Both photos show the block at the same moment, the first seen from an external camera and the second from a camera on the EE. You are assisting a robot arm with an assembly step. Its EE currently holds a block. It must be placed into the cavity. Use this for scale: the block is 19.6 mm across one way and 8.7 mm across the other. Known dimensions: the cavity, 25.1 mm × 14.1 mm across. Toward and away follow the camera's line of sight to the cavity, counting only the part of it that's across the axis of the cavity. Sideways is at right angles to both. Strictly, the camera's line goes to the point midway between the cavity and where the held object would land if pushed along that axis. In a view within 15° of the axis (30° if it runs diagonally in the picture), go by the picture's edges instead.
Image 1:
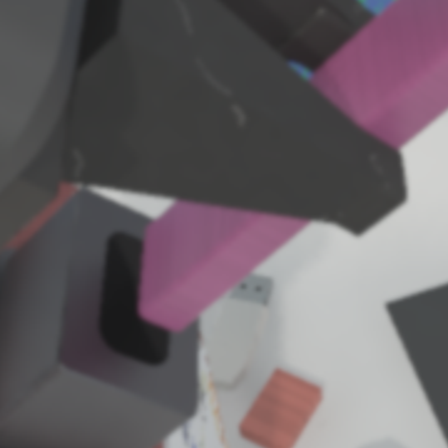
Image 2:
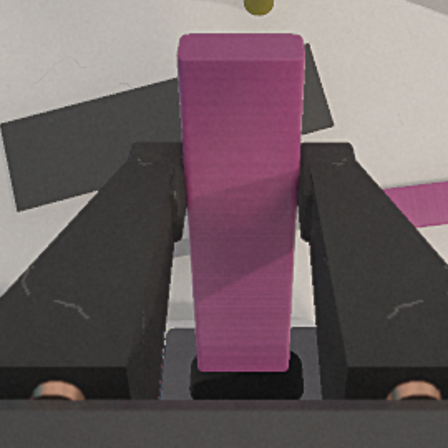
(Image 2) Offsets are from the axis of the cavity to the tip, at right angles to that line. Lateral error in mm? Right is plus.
-0.7 mm
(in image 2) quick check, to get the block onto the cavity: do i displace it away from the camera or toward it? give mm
toward the camera, 1.1 mm
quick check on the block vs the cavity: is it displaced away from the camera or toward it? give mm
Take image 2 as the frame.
away from the camera, 1.1 mm
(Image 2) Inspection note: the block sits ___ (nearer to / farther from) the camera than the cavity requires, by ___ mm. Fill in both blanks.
Farther from, 1.1 mm
